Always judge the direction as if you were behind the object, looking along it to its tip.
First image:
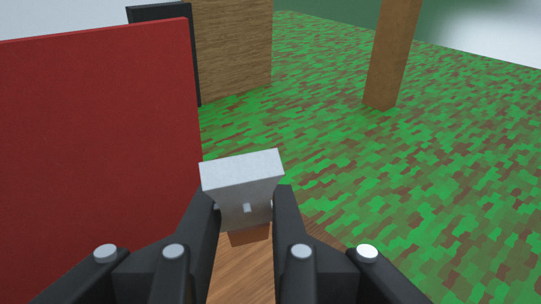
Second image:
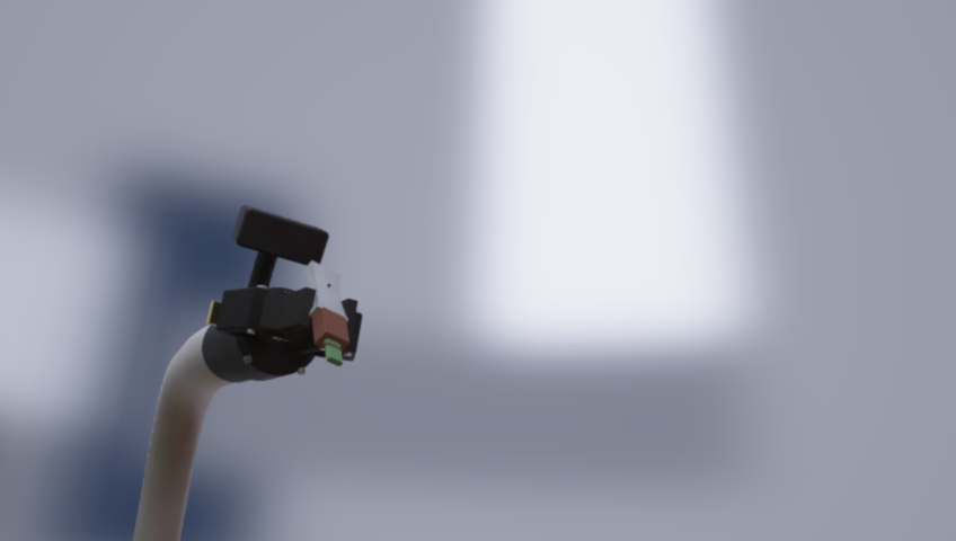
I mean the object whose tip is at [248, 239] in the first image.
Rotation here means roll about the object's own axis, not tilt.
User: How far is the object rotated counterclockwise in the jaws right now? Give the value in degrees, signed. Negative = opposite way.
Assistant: +13
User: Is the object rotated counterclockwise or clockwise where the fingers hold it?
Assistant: counterclockwise
